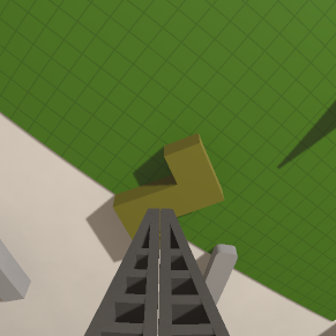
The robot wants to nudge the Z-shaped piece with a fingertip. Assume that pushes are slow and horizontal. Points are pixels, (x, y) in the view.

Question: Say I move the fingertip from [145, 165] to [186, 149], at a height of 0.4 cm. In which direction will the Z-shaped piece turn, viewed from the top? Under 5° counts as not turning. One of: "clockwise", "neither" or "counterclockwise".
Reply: clockwise

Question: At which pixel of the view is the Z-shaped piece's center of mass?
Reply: [168, 198]

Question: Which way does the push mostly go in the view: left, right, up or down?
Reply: right
